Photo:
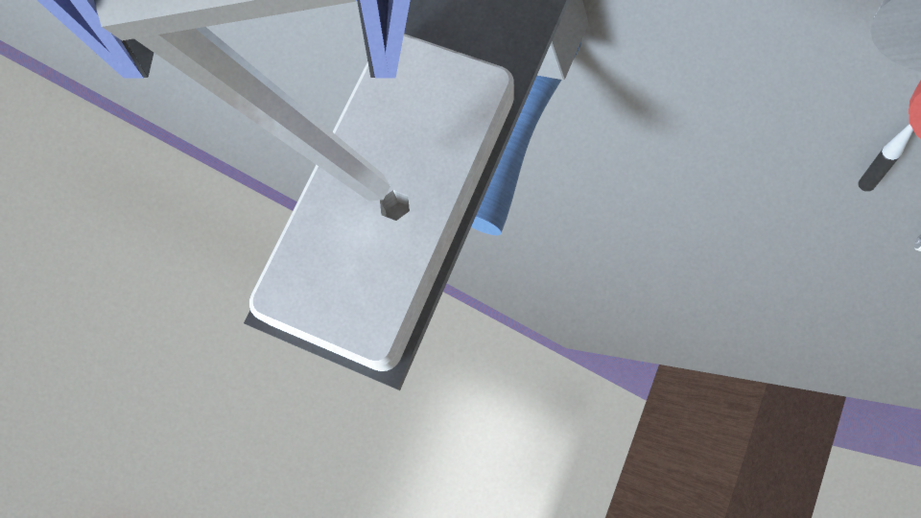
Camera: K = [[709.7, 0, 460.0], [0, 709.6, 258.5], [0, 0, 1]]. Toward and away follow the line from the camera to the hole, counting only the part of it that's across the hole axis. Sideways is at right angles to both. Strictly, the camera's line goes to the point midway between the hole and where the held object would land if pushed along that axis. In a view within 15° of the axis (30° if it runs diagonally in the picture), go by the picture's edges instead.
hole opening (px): (394, 205)
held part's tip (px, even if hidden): (376, 188)
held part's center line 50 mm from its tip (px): (267, 105)
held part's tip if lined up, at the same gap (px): (390, 195)
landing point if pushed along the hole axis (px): (381, 198)
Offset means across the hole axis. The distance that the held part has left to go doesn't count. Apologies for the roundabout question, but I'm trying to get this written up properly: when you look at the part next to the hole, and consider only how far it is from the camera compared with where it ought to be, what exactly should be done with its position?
Move it closer to the camera
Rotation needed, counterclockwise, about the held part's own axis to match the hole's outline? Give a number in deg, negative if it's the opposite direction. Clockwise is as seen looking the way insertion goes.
-23
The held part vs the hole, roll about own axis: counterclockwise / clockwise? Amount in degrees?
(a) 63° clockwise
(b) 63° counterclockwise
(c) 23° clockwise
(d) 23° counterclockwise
d
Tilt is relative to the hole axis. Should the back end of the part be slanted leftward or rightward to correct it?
It should be slanted rightward.
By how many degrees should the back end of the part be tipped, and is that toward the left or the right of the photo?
12°, toward the right.
